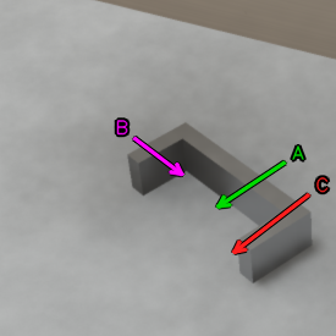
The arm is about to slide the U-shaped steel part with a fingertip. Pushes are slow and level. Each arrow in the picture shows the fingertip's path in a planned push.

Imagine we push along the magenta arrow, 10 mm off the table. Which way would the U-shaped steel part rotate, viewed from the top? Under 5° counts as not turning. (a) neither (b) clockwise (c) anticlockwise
a
